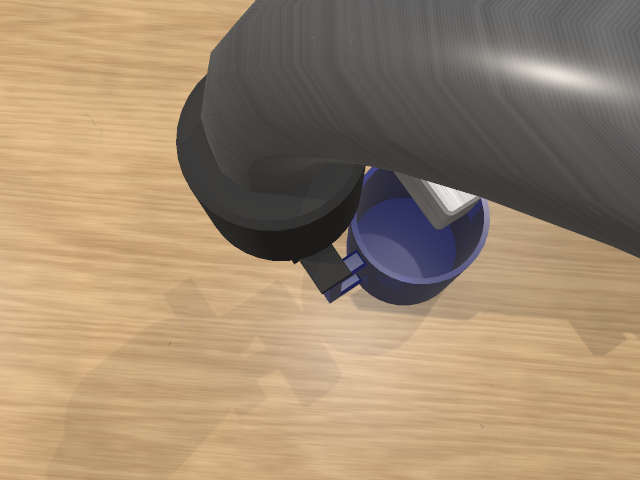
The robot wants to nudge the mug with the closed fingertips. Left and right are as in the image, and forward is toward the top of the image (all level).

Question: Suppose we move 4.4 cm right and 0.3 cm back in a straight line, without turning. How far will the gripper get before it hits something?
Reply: About 2.8 cm
